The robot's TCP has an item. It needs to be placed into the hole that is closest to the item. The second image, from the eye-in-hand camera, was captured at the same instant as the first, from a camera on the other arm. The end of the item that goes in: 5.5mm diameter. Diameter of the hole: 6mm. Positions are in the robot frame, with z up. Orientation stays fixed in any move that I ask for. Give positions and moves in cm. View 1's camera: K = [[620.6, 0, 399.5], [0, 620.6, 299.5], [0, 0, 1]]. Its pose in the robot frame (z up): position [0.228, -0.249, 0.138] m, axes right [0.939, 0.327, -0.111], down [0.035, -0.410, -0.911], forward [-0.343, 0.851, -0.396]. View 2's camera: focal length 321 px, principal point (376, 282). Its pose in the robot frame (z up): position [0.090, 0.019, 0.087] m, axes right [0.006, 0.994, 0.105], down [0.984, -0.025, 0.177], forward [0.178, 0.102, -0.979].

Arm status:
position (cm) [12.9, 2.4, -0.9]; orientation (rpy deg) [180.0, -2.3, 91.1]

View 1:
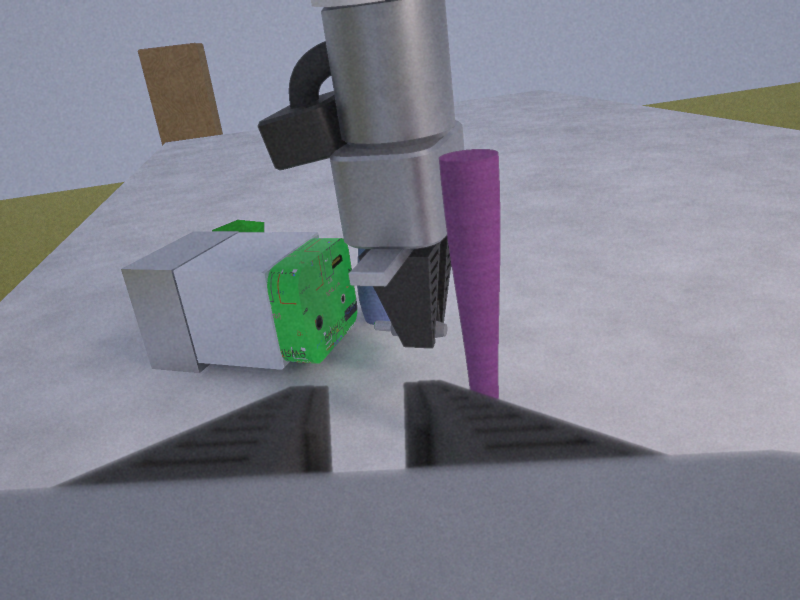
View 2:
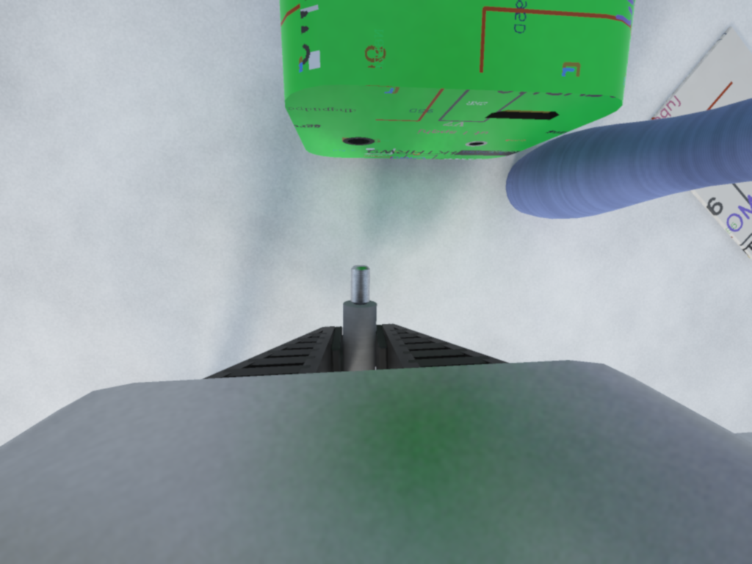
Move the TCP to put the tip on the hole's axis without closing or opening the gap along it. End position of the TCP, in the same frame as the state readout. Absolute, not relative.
[12.9, 2.4, -0.9]
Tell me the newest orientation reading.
[180.0, -2.3, 91.1]
